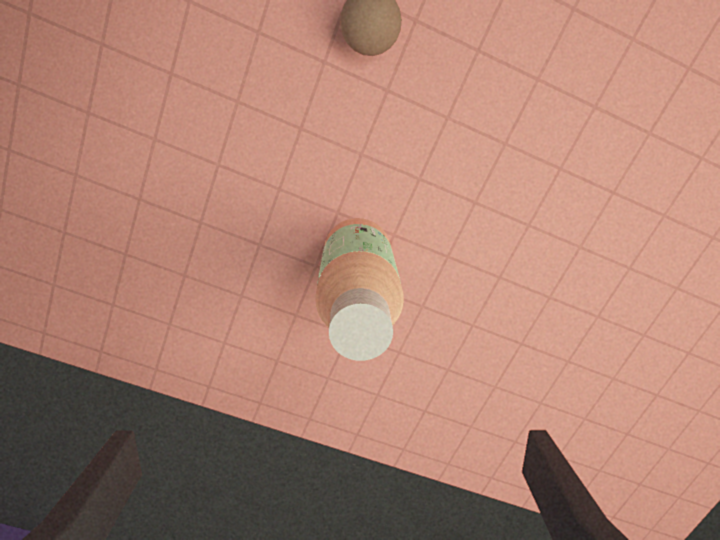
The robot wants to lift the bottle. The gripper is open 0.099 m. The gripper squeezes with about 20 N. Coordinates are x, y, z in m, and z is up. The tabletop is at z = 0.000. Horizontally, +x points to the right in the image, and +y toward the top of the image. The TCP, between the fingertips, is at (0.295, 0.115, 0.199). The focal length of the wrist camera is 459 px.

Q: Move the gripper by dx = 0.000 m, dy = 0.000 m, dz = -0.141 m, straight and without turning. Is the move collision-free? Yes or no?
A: Yes

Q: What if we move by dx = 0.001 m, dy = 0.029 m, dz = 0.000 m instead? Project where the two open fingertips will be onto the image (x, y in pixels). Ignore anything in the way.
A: (119, 353) and (543, 354)

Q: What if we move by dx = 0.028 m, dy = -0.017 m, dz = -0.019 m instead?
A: (267, 453) and (587, 452)

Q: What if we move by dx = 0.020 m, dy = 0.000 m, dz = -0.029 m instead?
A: (243, 384) and (555, 384)

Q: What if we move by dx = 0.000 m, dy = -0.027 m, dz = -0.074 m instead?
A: (224, 376) and (455, 376)
